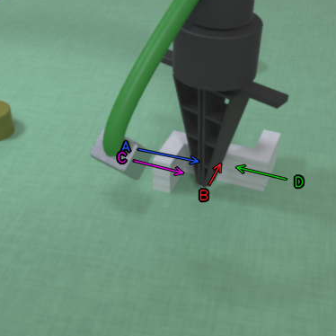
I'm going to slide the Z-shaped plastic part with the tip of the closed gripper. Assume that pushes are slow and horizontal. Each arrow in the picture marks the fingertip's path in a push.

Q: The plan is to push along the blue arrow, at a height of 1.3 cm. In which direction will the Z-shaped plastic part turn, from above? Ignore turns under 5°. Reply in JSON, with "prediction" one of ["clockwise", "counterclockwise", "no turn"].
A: {"prediction": "no turn"}

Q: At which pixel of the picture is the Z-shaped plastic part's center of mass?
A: (218, 160)

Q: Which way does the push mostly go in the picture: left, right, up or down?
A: right

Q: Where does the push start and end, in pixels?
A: From (138, 149) to (198, 161)
